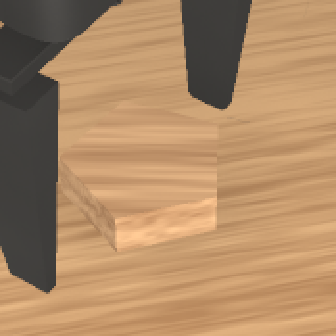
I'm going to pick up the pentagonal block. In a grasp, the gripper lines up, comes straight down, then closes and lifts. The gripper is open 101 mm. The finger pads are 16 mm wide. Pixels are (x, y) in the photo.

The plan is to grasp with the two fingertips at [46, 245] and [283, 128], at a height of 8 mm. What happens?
It's held firmly, and lifts cleanly.
